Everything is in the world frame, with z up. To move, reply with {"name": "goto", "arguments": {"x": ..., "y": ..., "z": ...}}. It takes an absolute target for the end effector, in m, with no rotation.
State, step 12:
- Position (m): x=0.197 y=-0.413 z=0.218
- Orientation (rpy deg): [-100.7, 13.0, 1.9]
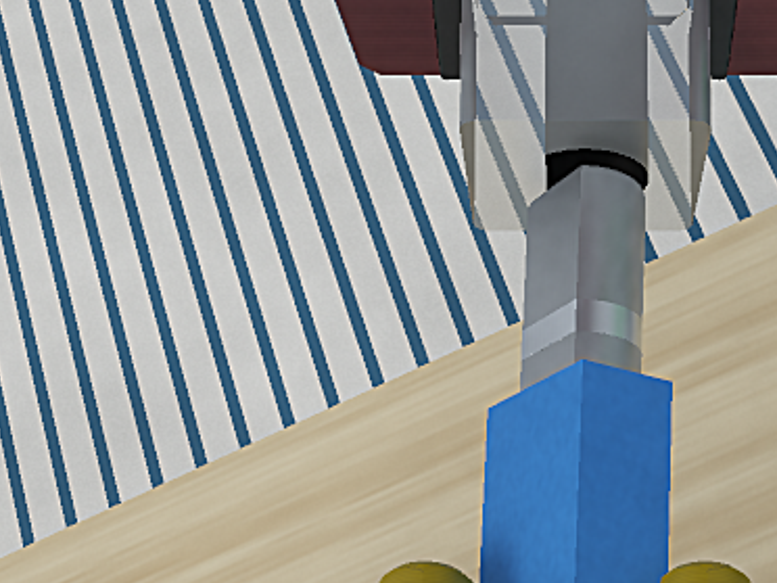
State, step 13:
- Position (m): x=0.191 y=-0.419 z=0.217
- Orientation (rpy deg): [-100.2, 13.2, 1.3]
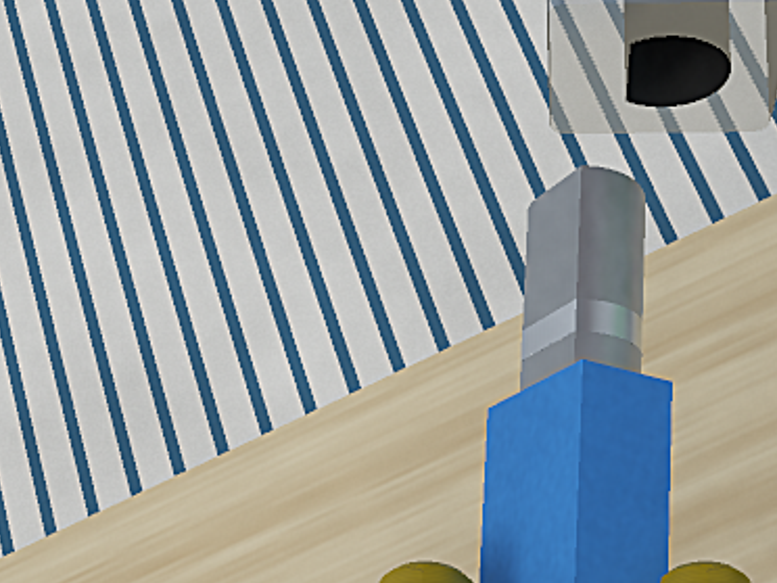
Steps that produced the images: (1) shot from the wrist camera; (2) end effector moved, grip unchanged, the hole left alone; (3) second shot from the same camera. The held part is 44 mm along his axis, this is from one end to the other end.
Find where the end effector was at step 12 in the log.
x=0.197 y=-0.413 z=0.218
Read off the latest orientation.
[-100.2, 13.2, 1.3]
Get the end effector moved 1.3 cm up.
{"name": "goto", "arguments": {"x": 0.191, "y": -0.419, "z": 0.230}}
